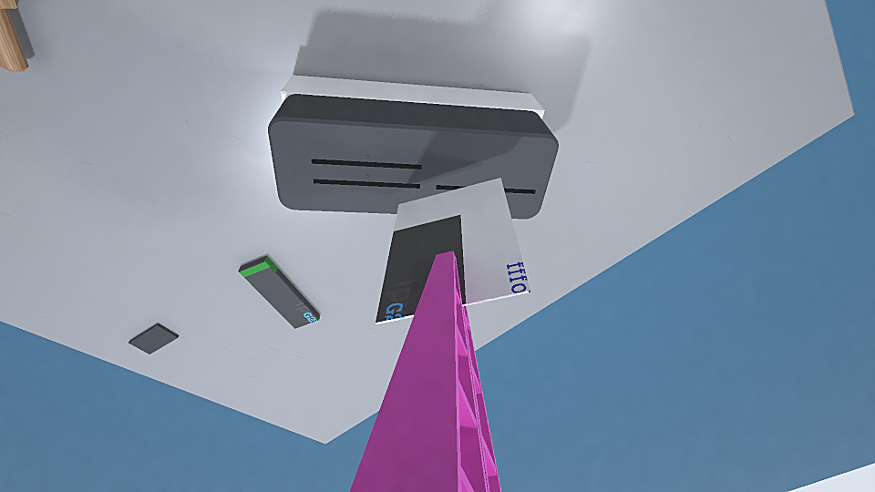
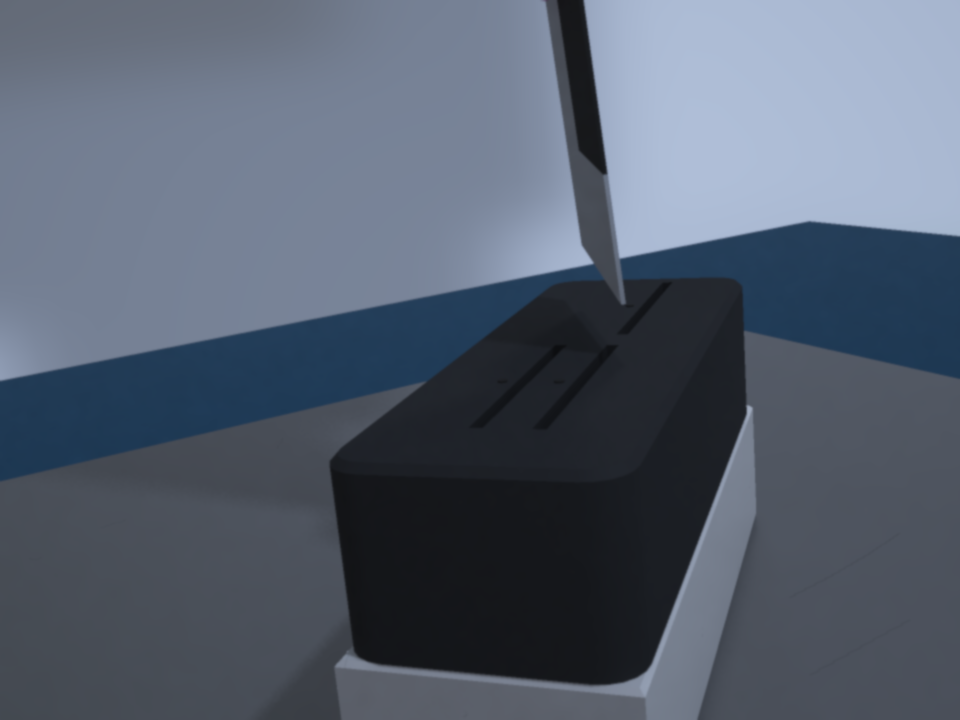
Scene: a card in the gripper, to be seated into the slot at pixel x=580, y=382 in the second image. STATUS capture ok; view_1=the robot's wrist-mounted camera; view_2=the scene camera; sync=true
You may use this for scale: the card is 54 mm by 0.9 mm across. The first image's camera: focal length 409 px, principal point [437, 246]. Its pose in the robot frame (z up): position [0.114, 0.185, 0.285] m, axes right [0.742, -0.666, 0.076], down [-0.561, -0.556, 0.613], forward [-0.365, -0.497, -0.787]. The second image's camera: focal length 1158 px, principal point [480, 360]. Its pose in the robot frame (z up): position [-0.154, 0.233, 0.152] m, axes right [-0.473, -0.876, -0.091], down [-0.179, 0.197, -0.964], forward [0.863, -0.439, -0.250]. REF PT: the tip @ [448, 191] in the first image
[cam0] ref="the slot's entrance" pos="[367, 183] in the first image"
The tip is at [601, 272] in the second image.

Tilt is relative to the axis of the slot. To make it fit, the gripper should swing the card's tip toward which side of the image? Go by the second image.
Left

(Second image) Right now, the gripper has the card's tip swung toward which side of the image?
Right

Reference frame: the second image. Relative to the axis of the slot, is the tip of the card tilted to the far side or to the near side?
far side

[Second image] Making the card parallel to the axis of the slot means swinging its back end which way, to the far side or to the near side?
far side

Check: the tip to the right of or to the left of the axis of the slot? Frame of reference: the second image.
right

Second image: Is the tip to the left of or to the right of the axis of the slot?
right

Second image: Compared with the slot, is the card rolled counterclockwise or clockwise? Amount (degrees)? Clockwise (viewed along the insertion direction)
counterclockwise, 22.2°

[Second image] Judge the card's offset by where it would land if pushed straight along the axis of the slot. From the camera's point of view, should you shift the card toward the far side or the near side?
The near side

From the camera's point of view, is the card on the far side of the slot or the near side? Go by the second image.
The far side

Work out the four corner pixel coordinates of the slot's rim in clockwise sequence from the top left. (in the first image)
[313, 179], [420, 184], [419, 188], [313, 183]

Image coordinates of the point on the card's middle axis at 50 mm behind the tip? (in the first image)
[449, 247]

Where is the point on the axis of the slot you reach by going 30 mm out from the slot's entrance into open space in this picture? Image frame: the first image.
[363, 215]

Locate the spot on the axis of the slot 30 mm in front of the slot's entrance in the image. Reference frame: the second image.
[568, 225]

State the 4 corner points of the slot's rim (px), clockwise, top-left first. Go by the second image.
[606, 344], [619, 344], [546, 429], [531, 429]

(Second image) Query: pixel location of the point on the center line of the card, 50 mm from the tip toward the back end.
[568, 41]

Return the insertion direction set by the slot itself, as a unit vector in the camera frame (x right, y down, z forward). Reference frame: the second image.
[0.09, 0.96, 0.25]

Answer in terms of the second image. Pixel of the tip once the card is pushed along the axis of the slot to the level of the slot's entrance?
[605, 329]

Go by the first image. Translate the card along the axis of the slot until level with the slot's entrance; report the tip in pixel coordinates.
[446, 179]
